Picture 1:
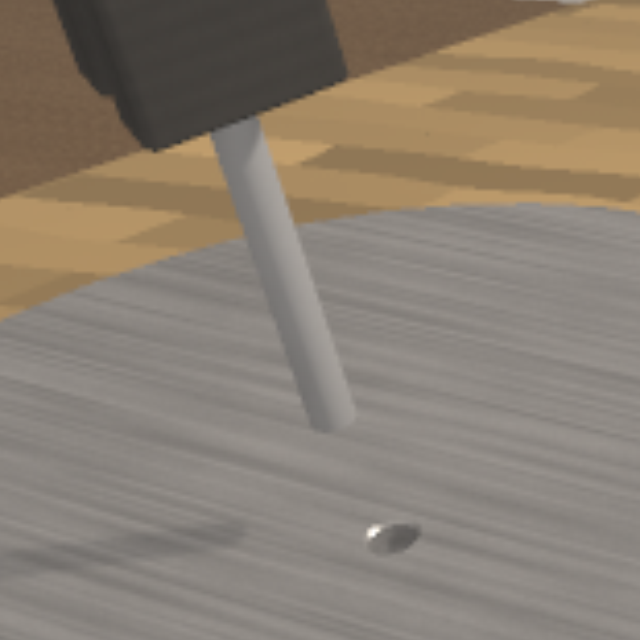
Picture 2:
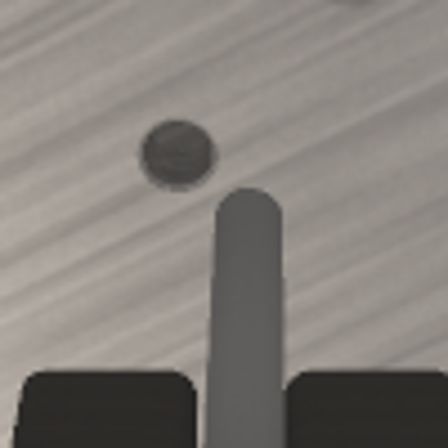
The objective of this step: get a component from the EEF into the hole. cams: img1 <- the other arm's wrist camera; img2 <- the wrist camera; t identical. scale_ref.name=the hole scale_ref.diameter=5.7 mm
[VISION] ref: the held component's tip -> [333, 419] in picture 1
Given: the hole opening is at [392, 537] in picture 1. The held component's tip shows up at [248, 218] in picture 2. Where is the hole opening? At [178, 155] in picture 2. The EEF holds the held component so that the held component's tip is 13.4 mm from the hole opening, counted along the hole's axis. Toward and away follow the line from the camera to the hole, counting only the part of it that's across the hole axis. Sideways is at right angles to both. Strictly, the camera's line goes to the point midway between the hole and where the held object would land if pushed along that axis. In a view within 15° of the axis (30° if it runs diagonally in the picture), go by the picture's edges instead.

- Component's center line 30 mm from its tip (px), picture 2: [244, 421]
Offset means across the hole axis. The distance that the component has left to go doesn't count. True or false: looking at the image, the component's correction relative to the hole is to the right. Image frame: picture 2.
False
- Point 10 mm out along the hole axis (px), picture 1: [367, 464]
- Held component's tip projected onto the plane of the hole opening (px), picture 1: [366, 516]
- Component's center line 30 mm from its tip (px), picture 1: [252, 181]
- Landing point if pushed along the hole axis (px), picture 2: [250, 146]
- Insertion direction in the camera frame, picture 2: [0.00, -0.44, 0.90]
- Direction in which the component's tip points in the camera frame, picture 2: [0.00, -0.44, 0.90]
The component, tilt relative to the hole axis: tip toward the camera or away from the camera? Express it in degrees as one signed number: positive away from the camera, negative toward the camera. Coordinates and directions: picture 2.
0
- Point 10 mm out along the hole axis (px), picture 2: [173, 209]
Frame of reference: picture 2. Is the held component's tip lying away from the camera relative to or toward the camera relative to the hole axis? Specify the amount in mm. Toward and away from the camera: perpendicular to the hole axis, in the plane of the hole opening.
Toward, 1.2 mm
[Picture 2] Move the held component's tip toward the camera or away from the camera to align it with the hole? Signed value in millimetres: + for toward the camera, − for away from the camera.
-1.2
